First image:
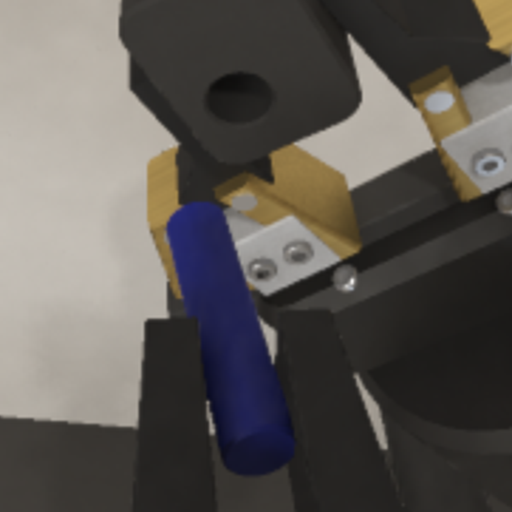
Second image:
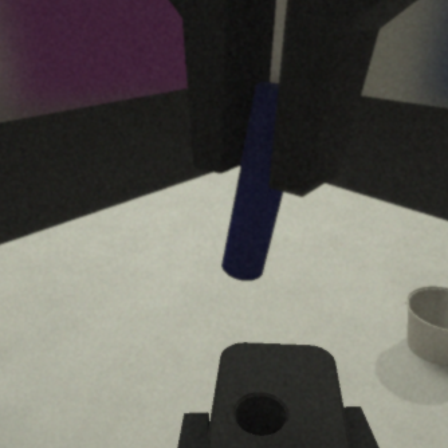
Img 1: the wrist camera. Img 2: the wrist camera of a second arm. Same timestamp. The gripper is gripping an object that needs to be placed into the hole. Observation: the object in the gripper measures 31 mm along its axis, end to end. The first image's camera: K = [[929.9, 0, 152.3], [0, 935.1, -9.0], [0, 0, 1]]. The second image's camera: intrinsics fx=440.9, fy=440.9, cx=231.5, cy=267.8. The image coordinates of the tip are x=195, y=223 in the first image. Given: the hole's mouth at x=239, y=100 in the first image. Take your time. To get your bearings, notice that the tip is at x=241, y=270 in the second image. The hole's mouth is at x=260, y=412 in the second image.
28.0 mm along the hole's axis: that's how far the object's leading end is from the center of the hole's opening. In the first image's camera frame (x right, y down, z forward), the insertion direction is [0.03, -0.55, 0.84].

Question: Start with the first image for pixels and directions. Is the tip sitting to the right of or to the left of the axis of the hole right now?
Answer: Left
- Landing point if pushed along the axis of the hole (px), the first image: x=193, y=80
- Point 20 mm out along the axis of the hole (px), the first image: x=247, y=198
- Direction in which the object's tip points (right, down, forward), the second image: [-0.17, 0.83, 0.53]
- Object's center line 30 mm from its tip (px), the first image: x=257, y=441
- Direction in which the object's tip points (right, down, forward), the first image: [-0.16, -0.49, 0.86]
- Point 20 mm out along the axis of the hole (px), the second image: x=262, y=330
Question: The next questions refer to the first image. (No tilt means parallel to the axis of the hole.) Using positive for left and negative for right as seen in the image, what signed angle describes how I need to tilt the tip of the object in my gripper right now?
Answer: -11°
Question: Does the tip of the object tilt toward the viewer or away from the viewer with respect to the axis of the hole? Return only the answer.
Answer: Away
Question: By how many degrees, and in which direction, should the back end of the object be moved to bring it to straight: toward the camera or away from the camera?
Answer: 3°, away from the camera
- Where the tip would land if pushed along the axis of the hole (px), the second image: x=242, y=386
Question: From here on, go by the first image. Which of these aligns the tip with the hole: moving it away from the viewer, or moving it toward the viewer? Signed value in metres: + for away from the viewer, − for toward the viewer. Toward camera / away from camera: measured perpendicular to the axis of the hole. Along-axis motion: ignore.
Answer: 0.0043
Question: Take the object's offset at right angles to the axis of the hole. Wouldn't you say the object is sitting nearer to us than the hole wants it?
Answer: Yes
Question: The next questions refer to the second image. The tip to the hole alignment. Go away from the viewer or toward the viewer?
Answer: Toward
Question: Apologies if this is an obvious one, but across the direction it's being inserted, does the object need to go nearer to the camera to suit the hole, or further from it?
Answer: nearer
